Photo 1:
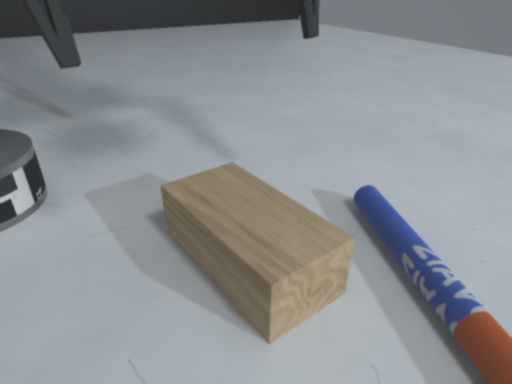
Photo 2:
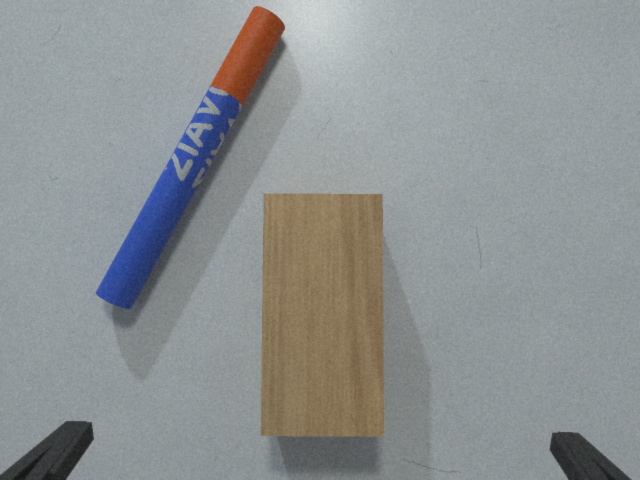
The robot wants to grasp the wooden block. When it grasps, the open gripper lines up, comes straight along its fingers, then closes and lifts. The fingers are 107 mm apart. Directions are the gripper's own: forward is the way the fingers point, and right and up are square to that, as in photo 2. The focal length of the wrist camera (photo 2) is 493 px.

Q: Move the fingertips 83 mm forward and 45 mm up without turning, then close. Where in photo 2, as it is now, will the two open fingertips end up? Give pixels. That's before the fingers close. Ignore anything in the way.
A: (182, 182) and (469, 187)

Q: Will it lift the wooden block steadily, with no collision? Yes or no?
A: No

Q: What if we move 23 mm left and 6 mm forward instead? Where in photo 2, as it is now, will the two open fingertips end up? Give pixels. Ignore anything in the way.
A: (12, 413) and (446, 423)

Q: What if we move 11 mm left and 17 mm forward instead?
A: (83, 388) and (482, 397)
